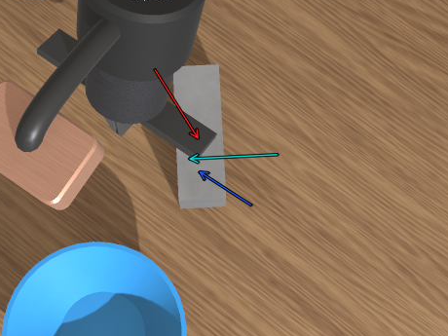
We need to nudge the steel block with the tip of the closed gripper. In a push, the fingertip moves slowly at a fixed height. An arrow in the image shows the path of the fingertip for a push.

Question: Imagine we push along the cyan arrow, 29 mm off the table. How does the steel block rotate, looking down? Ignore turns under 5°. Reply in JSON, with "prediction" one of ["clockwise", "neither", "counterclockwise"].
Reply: {"prediction": "clockwise"}
